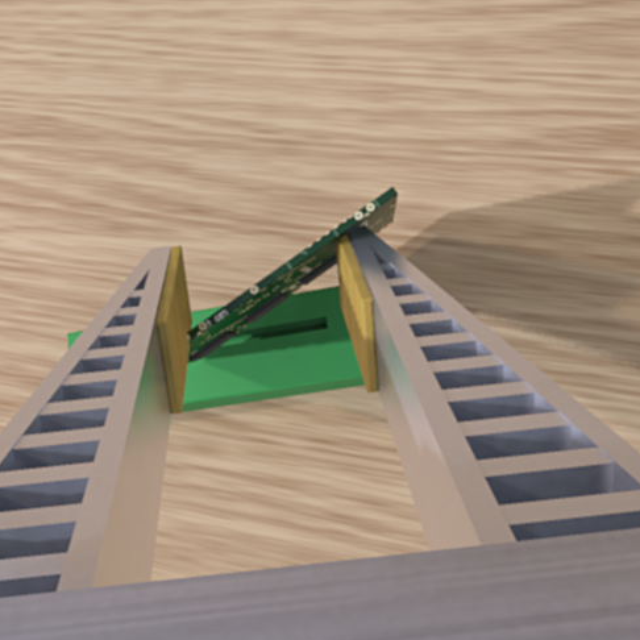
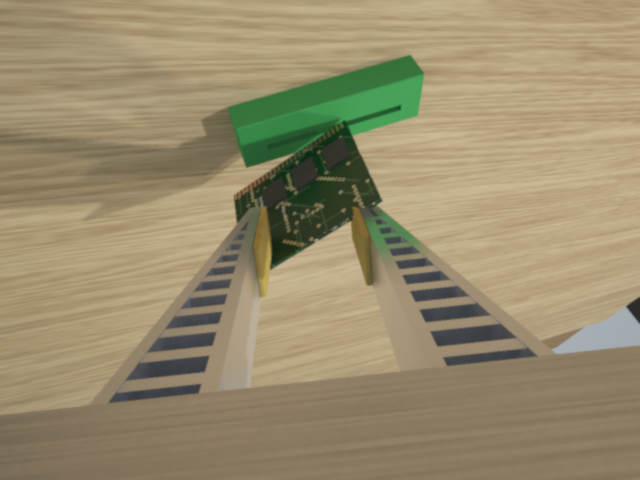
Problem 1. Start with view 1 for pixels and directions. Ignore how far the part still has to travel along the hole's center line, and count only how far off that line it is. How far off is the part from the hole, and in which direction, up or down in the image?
11 mm up
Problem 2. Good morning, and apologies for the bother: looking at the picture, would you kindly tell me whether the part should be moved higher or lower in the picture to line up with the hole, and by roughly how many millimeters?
Lower, by 11 mm
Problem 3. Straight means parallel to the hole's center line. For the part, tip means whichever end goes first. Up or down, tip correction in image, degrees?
Down 12°
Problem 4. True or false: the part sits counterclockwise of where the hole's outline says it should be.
True.
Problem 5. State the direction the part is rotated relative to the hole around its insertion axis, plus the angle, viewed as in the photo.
counterclockwise, 26°
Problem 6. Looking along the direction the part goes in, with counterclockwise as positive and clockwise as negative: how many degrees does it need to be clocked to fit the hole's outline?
-26°
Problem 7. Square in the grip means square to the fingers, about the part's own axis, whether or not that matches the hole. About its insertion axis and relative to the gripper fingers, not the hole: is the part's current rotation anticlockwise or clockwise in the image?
anticlockwise
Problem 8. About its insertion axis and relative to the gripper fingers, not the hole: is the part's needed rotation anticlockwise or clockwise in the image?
clockwise
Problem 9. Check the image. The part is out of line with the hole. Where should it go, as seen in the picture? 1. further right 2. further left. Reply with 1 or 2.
2
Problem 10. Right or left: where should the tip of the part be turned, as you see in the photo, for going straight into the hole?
right
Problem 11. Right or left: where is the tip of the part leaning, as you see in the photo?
left
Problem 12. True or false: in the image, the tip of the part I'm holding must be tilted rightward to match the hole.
True
